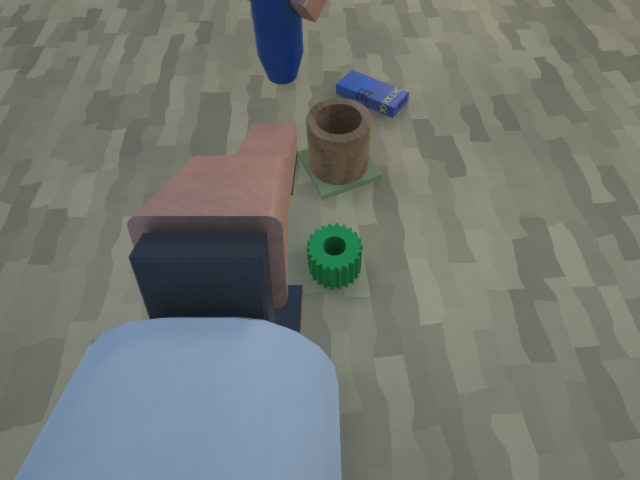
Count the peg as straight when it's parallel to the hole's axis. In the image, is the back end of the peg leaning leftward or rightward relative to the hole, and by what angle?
Rightward, 1.9°

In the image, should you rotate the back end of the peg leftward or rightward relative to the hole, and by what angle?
Leftward, 1.9°

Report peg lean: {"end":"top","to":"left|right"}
{"end":"top","to":"right"}

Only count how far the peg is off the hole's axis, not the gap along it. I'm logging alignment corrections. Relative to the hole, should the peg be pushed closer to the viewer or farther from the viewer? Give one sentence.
It should be pushed closer to the viewer.

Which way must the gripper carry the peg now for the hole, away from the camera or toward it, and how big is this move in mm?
Toward the camera, 26.6 mm.

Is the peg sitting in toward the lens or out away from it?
out

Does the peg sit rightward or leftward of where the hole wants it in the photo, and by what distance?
Leftward, 30.2 mm

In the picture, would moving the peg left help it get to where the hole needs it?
No

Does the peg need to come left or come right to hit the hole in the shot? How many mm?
Right, 30.2 mm
